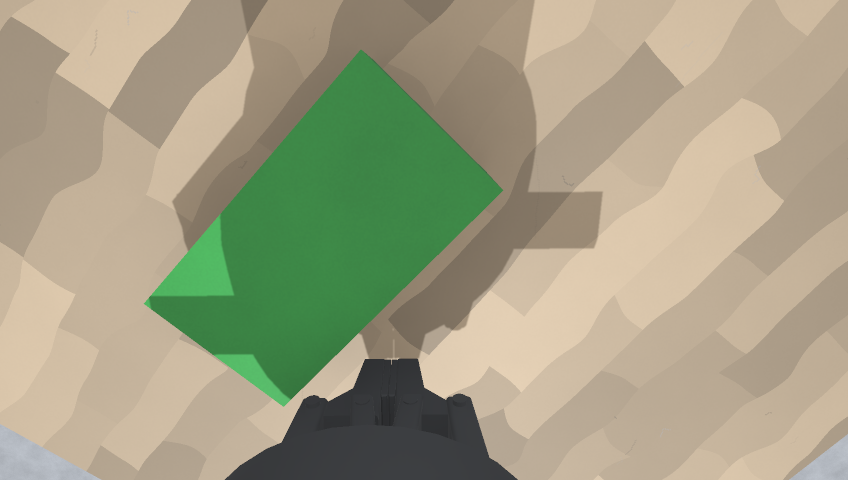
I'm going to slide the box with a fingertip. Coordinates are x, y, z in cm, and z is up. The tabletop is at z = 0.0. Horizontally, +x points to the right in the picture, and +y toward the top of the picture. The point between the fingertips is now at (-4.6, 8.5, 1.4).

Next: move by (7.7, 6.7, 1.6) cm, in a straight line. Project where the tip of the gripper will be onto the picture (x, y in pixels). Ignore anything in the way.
(645, 211)

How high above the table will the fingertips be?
3.0 cm

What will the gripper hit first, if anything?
Nothing
